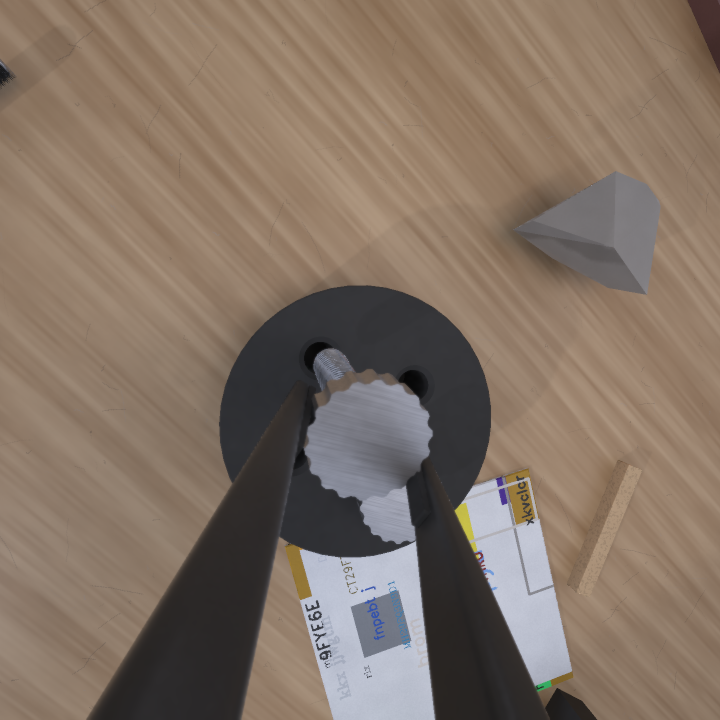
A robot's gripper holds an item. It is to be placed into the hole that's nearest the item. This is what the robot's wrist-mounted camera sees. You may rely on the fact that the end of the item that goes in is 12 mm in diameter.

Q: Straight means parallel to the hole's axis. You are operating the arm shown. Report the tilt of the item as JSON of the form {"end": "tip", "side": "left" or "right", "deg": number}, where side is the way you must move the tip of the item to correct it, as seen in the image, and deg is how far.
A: {"end": "tip", "side": "right", "deg": 2}
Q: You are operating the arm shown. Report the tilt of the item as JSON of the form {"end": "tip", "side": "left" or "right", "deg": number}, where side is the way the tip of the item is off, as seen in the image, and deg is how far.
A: {"end": "tip", "side": "left", "deg": 2}
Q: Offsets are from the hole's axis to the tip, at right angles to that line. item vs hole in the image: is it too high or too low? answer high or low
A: low
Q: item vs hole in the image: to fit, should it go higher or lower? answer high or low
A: high
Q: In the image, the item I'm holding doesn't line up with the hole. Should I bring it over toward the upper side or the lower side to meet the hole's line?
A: upper
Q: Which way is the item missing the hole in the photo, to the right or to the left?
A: It's missing it to the right.
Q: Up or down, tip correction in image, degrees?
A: Down 11°
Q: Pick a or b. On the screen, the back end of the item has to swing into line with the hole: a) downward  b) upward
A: b
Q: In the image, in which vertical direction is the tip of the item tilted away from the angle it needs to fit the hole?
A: Up
